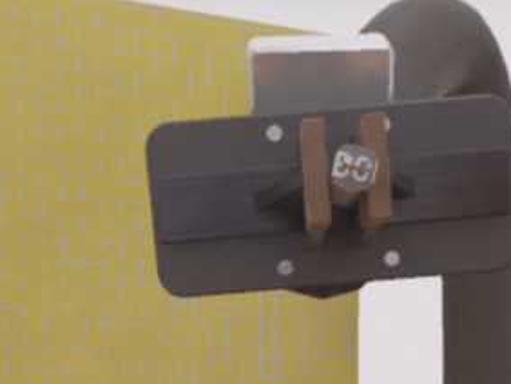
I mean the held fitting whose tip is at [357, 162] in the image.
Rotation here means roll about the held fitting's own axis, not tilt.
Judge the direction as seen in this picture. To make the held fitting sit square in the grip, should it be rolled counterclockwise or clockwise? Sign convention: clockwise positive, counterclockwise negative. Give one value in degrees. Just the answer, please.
-17
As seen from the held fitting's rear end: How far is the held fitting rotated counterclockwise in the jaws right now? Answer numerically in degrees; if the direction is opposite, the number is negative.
+17
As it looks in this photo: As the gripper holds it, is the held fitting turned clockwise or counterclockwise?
clockwise
